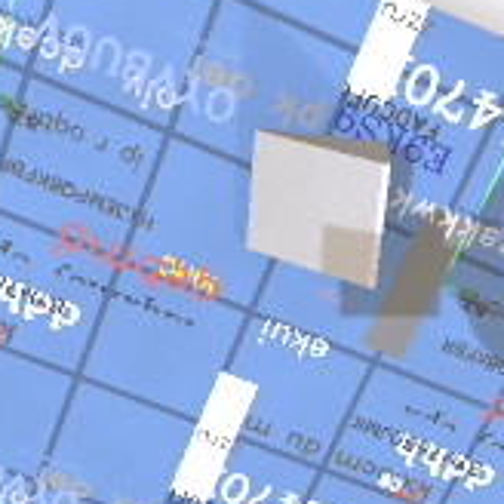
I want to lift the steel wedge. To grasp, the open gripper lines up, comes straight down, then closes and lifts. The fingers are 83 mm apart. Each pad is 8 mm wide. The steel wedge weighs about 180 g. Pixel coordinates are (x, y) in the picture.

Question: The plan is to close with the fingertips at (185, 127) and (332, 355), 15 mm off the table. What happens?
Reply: The fingers miss it, and close on air.
